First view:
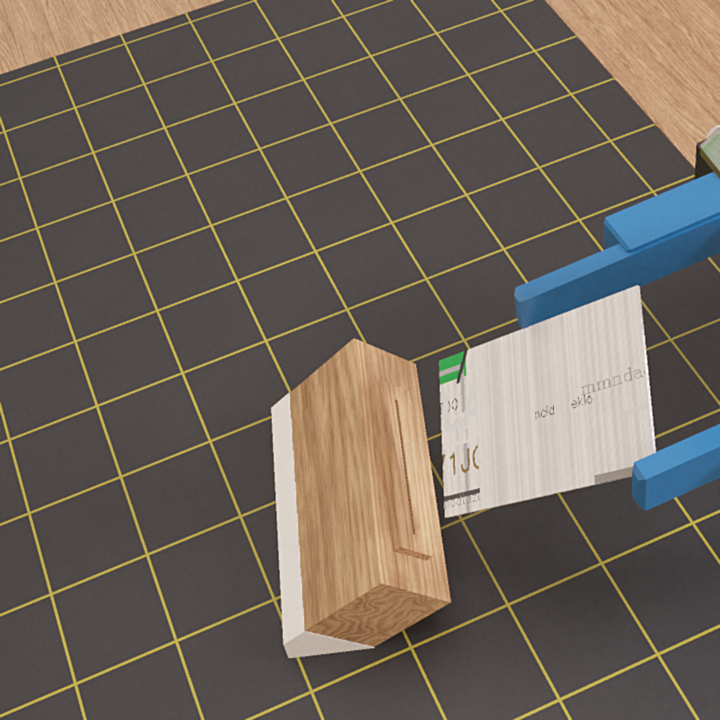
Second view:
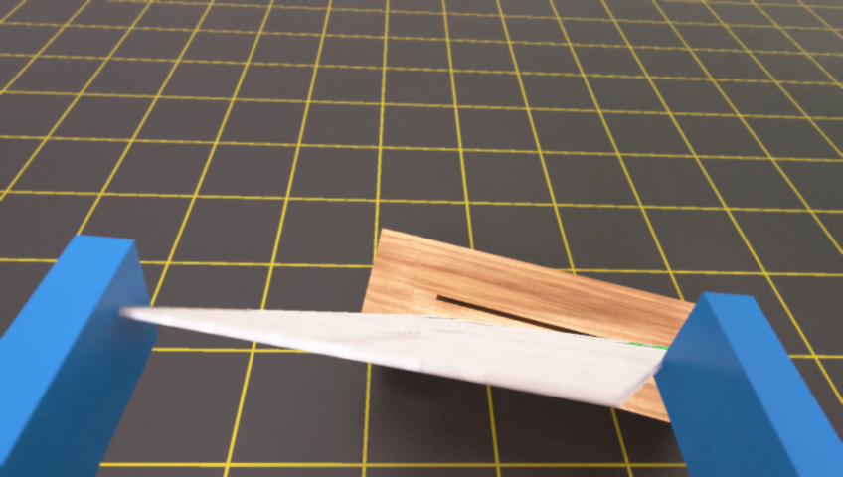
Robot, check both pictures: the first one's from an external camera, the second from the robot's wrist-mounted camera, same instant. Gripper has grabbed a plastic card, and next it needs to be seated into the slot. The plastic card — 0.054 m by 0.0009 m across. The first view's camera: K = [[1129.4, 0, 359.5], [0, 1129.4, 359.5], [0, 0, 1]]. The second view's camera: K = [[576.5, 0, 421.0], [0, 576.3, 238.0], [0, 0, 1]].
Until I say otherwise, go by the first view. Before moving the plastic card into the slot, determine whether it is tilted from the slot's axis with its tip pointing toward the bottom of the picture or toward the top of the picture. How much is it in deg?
12.9° up

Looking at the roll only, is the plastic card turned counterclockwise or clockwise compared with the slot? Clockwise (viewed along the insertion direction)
Counterclockwise

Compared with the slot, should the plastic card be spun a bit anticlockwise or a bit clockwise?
clockwise

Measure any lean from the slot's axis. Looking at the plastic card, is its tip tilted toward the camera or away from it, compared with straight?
away

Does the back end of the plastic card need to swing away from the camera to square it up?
Yes

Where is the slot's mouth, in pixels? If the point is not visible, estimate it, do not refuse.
(405, 464)

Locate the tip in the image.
(442, 437)

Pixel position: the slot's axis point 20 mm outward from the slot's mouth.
(443, 436)

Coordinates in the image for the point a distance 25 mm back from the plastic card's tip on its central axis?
(494, 421)

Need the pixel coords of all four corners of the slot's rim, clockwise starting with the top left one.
(395, 401), (398, 402), (415, 531), (412, 530)

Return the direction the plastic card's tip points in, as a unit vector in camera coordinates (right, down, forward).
[-0.61, 0.25, 0.75]

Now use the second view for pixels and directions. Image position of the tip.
(543, 332)

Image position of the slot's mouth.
(539, 324)

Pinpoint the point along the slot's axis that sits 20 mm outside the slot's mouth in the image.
(543, 332)

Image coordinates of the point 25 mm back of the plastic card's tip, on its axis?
(509, 333)

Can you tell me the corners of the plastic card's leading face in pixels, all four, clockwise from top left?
(438, 316), (669, 346), (669, 351), (438, 319)

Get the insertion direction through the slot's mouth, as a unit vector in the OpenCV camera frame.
[0.16, 0.06, 0.99]

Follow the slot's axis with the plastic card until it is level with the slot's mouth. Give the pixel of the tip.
(539, 324)

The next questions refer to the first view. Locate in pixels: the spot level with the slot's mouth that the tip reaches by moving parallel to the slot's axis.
(405, 464)

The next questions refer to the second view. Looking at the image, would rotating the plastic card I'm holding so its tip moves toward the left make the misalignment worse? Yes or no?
No

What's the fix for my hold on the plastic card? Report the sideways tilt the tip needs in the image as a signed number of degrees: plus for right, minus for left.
-16.9°

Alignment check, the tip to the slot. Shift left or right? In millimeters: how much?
0.0 mm
